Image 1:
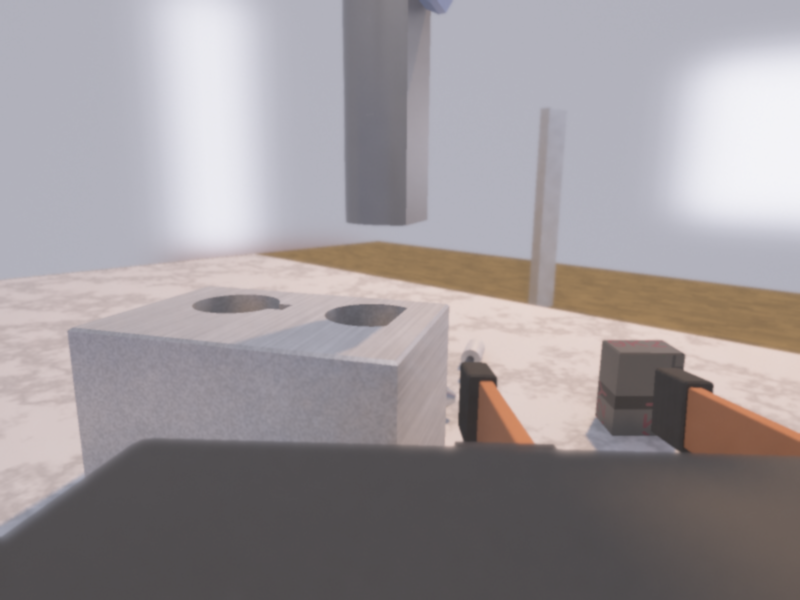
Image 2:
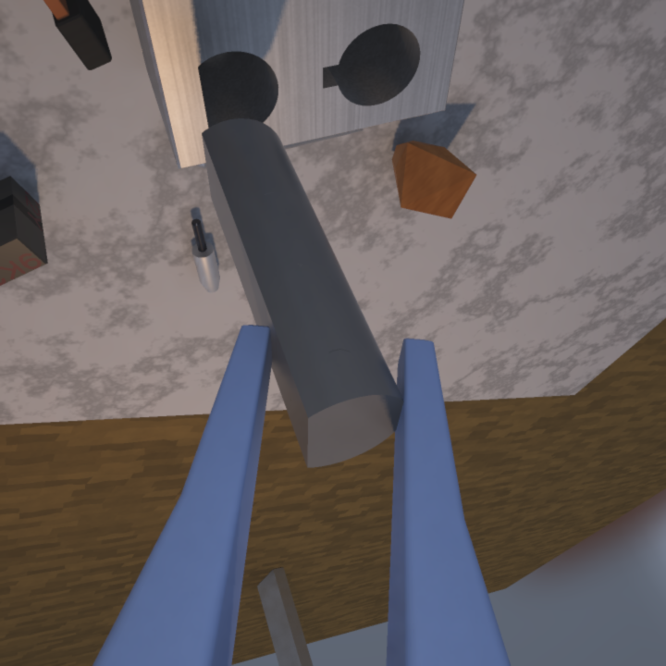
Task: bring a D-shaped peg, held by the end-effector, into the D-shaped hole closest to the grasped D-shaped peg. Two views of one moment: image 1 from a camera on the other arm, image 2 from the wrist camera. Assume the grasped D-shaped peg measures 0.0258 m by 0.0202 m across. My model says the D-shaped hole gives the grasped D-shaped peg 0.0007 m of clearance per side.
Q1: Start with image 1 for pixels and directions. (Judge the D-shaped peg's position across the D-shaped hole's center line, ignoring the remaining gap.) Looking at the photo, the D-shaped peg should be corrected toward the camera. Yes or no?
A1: No
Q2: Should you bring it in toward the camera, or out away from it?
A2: Out away from it
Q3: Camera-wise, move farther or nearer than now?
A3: Farther
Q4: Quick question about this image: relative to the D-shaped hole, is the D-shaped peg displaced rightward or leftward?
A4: It's displaced rightward.
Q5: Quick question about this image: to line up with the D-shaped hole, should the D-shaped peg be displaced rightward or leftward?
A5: It should be displaced leftward.
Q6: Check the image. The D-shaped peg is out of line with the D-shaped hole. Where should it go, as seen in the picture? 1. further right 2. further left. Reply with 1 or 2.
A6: 2
